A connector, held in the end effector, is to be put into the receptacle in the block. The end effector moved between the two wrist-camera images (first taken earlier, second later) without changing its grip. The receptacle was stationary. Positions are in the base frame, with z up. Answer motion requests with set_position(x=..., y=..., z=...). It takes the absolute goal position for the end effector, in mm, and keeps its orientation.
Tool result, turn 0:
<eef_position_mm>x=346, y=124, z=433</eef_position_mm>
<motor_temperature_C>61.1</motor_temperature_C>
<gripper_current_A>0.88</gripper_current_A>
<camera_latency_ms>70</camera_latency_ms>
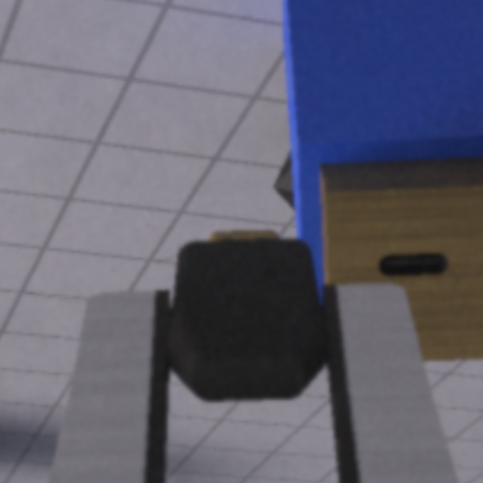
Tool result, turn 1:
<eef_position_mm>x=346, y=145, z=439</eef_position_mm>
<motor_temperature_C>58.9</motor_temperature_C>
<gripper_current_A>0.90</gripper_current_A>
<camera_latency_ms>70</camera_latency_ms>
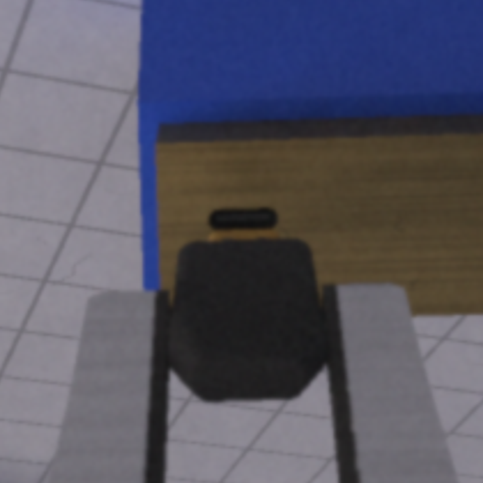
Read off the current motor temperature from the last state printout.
58.9 C

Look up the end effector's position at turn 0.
x=346, y=124, z=433
